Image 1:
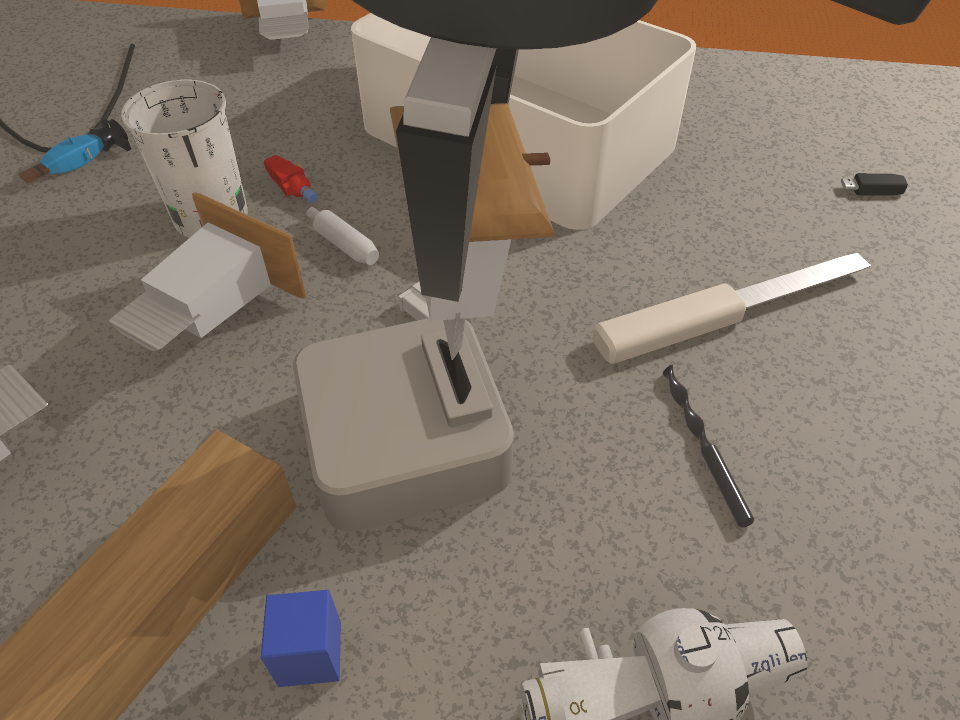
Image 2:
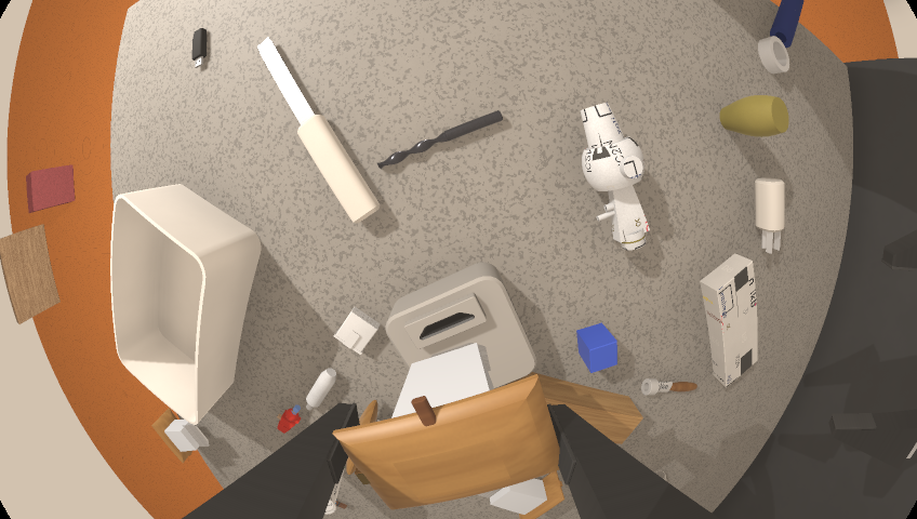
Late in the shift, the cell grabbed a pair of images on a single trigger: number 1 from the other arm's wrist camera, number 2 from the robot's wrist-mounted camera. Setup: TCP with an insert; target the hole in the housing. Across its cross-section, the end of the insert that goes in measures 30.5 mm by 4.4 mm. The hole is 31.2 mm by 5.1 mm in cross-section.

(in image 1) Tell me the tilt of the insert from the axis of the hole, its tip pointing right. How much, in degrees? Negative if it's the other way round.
-6
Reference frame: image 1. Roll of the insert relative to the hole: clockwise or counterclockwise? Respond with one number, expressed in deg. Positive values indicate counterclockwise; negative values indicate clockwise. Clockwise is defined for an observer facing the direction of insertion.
-6
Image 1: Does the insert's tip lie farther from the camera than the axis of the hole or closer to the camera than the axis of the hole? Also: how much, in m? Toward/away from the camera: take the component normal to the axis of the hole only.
0.0045 m closer
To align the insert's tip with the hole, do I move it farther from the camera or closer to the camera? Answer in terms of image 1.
farther
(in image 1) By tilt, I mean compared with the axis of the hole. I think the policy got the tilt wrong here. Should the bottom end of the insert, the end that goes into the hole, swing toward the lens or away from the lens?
toward
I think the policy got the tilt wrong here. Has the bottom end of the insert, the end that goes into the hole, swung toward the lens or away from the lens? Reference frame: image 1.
away
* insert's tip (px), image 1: (450, 327)
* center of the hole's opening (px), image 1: (455, 369)
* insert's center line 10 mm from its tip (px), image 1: (452, 307)
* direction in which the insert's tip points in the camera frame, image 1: [-0.10, 0.63, 0.77]
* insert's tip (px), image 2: (452, 352)
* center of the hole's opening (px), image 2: (444, 324)
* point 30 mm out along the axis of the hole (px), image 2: (442, 355)
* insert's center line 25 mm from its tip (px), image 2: (452, 380)
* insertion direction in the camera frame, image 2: [0.00, -0.28, 0.96]
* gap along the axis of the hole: 0.0280 m
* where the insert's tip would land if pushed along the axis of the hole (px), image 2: (453, 324)
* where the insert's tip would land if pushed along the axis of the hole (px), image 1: (453, 378)
